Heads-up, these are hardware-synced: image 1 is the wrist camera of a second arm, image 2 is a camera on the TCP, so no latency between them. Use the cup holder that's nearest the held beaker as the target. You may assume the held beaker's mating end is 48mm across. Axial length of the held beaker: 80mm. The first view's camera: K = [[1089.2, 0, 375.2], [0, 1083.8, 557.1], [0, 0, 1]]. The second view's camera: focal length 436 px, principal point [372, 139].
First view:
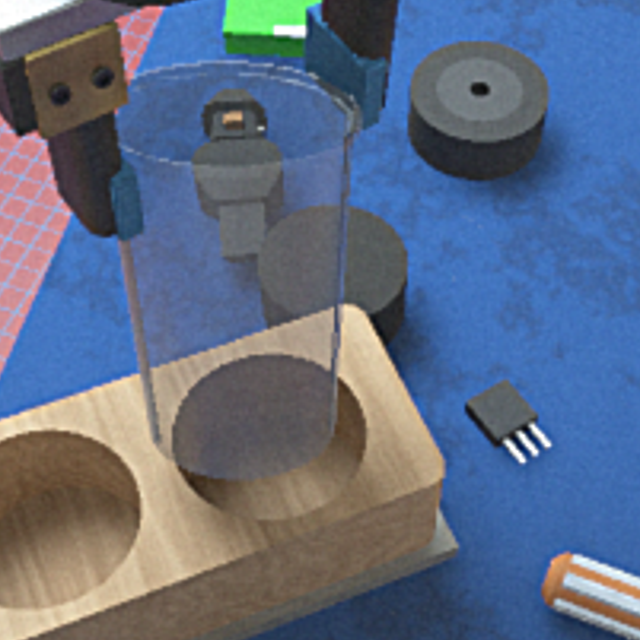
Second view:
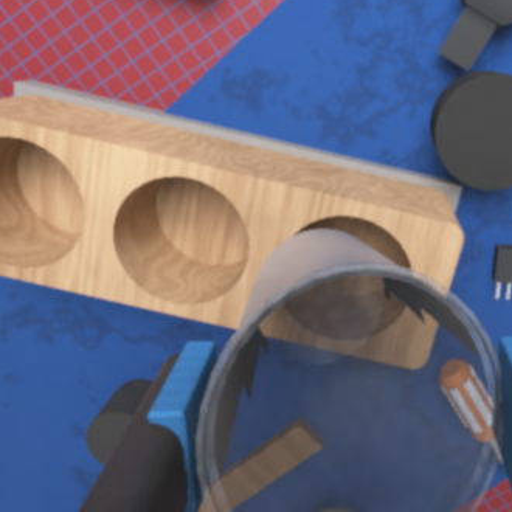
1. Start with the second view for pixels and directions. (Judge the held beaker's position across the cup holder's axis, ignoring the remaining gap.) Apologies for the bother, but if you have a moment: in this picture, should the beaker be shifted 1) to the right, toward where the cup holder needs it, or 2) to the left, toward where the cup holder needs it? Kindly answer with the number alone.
1
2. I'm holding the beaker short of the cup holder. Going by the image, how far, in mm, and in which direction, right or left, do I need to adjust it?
7.0 mm, right
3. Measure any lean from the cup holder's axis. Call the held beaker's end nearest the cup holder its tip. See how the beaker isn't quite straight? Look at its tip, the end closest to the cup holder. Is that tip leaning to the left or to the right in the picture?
Left
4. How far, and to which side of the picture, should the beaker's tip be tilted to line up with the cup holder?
10° to the right
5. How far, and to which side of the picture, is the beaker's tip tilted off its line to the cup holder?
10° to the left
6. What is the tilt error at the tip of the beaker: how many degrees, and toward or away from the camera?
19° away from the camera
